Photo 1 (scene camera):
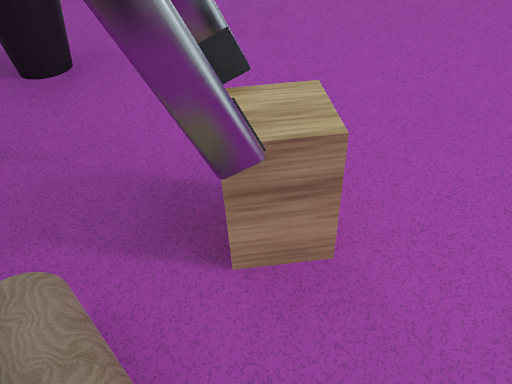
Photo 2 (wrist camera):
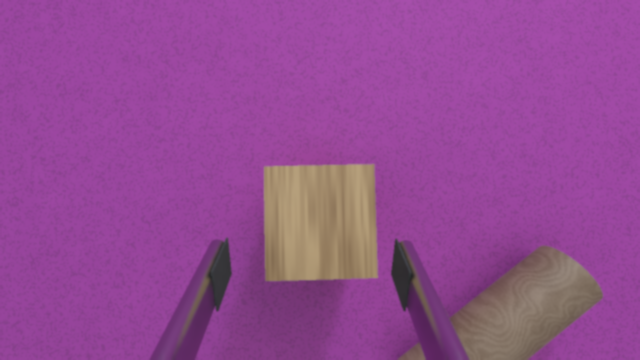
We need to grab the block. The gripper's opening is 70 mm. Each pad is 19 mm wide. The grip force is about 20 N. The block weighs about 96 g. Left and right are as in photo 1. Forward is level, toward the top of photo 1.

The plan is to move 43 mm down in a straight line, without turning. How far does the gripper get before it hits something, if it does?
All the way
